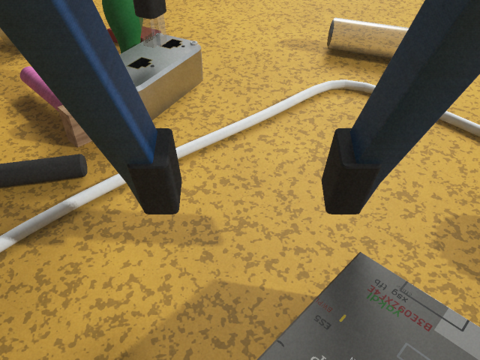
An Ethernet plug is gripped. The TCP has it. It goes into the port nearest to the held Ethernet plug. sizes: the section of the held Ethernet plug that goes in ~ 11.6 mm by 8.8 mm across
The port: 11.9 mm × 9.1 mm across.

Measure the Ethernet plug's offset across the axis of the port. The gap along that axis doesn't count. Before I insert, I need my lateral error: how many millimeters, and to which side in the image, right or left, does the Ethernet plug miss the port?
9.7 mm, right
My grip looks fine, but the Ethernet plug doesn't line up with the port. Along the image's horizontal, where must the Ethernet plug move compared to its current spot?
To the left of it.
